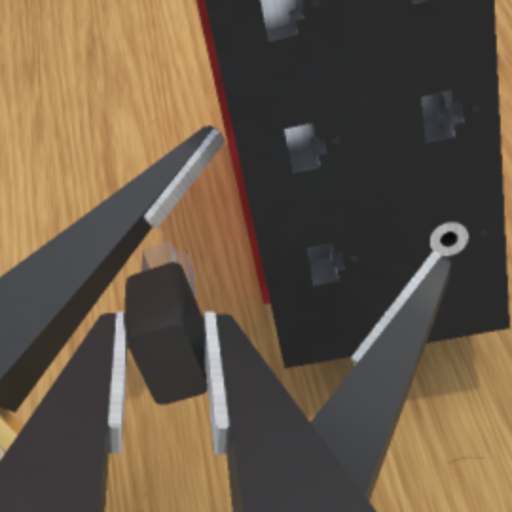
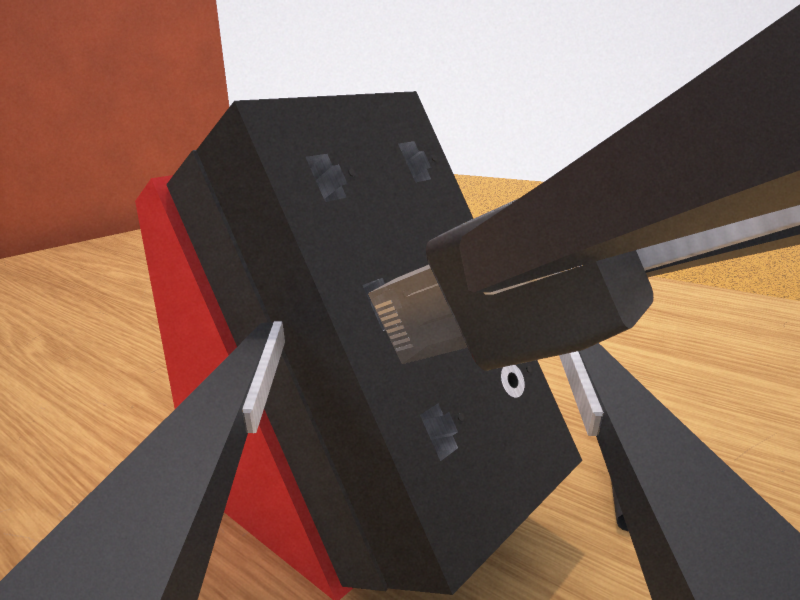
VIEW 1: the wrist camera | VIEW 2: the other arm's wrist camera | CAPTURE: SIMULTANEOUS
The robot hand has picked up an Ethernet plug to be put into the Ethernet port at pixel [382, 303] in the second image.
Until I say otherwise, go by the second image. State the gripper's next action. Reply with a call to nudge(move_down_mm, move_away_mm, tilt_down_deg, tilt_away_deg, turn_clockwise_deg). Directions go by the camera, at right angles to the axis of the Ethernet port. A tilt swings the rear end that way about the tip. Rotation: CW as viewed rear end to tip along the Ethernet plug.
nudge(-4.0, 35.6, -4, -2, 6)
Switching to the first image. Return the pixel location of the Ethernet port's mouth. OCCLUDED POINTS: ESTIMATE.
(302, 148)
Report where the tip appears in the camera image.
(165, 266)
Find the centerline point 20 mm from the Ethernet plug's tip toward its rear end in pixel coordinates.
(167, 318)
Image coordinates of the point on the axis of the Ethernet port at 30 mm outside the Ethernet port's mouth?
(319, 191)
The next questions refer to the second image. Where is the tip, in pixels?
(397, 320)
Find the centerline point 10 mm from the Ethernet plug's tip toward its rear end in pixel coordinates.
(445, 304)
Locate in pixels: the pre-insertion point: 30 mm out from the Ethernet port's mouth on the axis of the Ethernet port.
(469, 261)
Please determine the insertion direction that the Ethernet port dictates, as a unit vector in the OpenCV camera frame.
[-0.62, 0.30, 0.72]
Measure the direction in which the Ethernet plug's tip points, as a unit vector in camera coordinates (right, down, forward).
[-0.67, 0.25, 0.70]
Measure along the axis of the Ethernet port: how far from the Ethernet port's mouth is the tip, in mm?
41.1 mm
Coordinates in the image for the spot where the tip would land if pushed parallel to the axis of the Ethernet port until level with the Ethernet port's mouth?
(271, 375)
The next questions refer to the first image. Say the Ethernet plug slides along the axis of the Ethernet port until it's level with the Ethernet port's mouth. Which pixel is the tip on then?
(171, 196)
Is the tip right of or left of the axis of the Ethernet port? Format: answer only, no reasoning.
left
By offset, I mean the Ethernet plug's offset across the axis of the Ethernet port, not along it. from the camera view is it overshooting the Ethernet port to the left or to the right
to the left
